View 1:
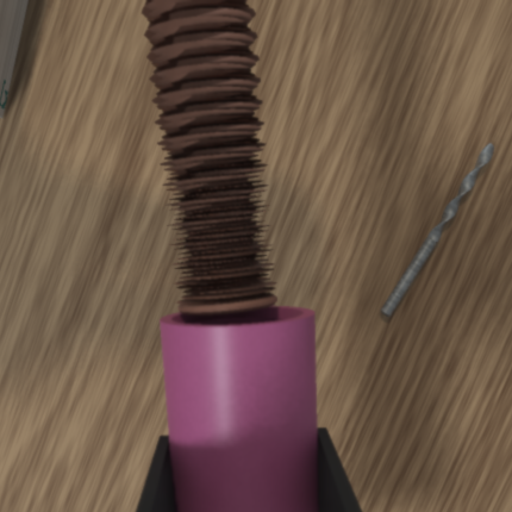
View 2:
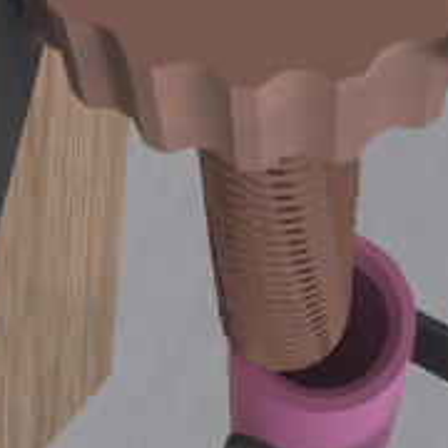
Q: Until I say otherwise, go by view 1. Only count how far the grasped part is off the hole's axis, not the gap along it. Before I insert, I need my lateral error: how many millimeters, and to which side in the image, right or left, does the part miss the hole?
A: 2 mm, left
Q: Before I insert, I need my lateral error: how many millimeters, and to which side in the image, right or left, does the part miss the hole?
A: 2 mm, left
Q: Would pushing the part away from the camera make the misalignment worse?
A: Yes
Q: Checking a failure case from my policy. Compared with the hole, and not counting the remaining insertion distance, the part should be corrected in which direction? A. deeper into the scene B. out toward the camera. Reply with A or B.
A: B
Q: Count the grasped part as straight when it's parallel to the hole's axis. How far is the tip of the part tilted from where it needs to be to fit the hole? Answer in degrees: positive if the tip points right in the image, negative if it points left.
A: +3°
